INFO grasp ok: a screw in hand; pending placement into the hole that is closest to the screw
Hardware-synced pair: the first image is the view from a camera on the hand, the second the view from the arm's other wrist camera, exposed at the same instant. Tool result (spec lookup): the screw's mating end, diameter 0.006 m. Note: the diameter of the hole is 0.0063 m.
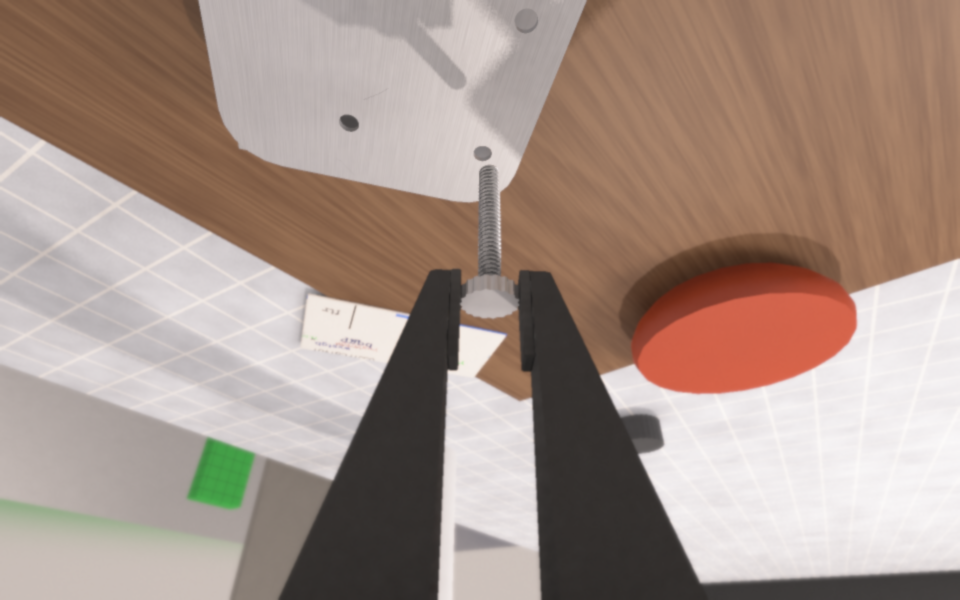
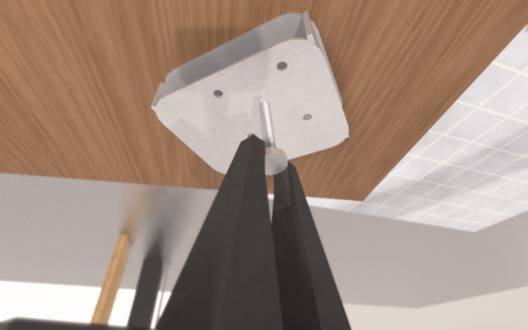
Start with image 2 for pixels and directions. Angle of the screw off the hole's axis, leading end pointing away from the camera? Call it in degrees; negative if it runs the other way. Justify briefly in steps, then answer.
If it were straight, the screw would be seen about 41° from end-on
It's seen about 37° from end-on
Its rear end leans 41 - 37 = 4° closer to the camera, so its leading end points farther from the camera
Answer: 4
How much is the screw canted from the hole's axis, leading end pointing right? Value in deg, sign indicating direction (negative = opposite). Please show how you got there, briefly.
Leading end at (264, 103)
30 mm back along its center line: (268, 142)
If it were straight, that would be at (263, 145)
The difference has a component of 5.2 px right
At about 2.13 px/mm, that's 5.2 / 2.13 = 2.4 mm
Its rear end leans asin(2.4 / 30) = 5° that way, so its leading end points left
Answer: -5
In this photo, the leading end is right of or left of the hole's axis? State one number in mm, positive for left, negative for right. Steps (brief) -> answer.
Leading end at (264, 103), hole at (282, 66)
Gap along the axis ≈ 23.6 mm
Pushed straight in, it lands at (264, 76)
Its miss has a component of 18.1 px left
Scale that way ≈ 1.73 px/mm
Offset = 18.1 / 1.73 = 10.5 mm
Answer: 10.5
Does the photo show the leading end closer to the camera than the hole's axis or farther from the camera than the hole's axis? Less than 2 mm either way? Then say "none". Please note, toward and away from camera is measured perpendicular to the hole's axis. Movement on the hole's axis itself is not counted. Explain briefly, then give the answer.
Image 2: leading end at (264, 103), hole at (282, 66)
Image 1: leading end at (489, 171), hole at (482, 153)
Let g be the gap along the axis, d the offset away from image 2's camera, and s the offset to the right in image 2
s ≈ -10.5 mm
In image 2 it looks 17.6 mm out along the axis: 0.56 g + 0.83 d + 0.05 s = 17.6
In image 1 it looks 4.9 mm out along the axis: 0.61 g - 0.5 d + 0.62 s = 4.9
Solving: g = 23.6 mm, d = 5.9 mm
Answer: farther
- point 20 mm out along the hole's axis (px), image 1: (482, 194)
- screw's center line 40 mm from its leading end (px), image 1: (489, 291)
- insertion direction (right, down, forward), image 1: [0.01, -0.81, 0.59]
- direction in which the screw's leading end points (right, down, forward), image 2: [-0.07, -0.76, 0.64]
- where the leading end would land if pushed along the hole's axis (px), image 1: (488, 122)
